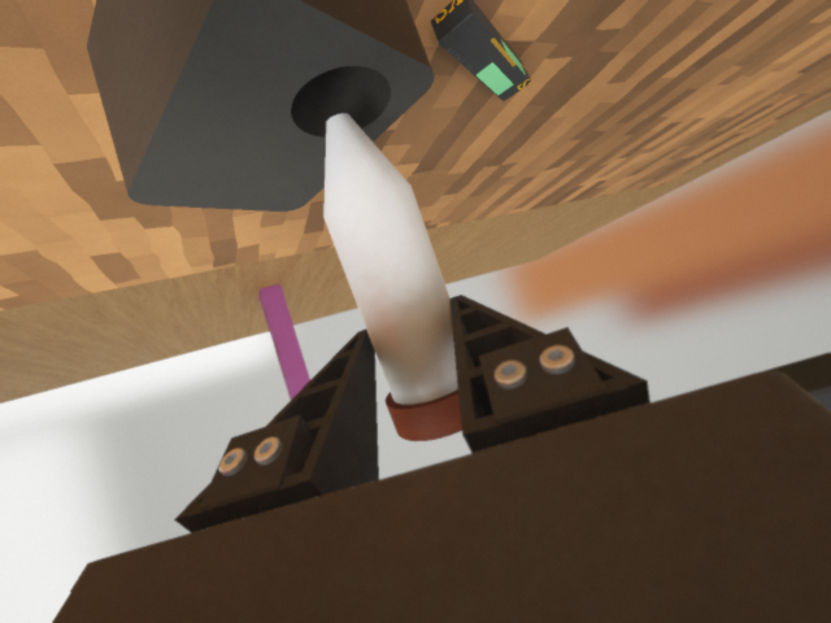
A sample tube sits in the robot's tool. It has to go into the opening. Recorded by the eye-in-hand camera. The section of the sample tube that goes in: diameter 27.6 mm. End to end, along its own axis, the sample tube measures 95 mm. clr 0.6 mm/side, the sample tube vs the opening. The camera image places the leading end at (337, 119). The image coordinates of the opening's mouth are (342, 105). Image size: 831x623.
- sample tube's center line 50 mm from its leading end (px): (396, 281)
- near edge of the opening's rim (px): (330, 69)
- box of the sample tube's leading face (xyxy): [326, 113, 349, 124]
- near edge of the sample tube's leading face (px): (336, 115)
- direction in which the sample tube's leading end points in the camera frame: [-0.33, -0.93, -0.15]
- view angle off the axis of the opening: 56 deg
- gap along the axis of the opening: 1.0 mm
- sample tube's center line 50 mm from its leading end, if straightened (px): (392, 280)
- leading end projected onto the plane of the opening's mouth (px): (336, 116)
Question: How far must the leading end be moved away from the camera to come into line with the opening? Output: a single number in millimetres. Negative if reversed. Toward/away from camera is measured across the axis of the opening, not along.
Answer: -3.9
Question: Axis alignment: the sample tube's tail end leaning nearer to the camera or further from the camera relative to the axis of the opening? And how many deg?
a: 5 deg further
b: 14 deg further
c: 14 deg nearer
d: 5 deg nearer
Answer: b
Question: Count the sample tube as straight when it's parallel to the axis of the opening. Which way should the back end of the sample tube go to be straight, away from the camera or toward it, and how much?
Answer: Toward the camera, 14 degrees.
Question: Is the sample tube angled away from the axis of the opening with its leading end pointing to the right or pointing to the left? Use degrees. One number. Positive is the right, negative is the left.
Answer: -1
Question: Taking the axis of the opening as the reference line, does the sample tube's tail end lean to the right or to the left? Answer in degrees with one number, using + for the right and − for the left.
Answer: 1
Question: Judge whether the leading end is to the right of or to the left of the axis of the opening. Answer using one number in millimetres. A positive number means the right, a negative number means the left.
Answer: -2.4
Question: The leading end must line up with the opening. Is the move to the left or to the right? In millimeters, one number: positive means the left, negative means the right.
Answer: -2.4
